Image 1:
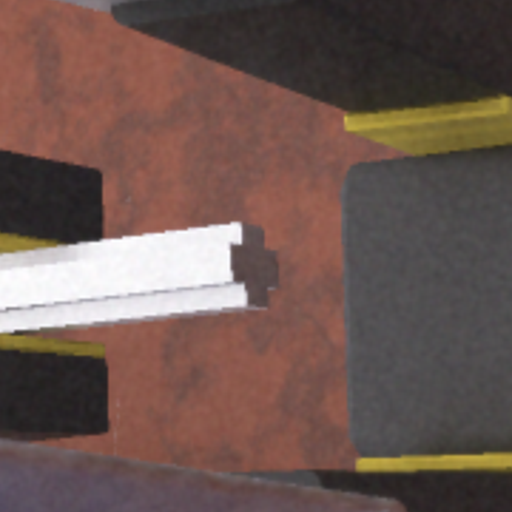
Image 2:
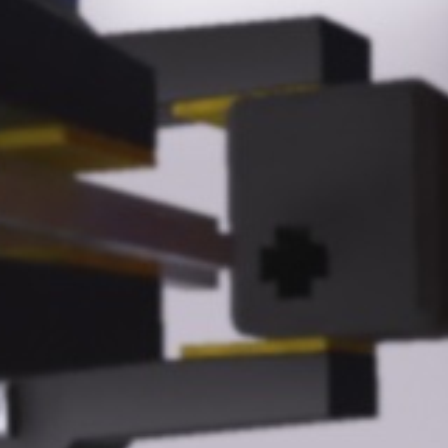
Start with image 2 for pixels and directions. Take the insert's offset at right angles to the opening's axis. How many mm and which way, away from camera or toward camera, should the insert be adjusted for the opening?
6 mm toward the camera.
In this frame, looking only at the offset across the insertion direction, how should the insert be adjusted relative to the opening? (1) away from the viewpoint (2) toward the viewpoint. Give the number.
2
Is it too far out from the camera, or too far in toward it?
Too far out from the camera, 6 mm.
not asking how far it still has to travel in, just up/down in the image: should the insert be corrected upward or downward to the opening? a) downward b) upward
b
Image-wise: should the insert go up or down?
Up
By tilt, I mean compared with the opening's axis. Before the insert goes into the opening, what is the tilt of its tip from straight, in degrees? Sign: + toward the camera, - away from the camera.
+3.7°
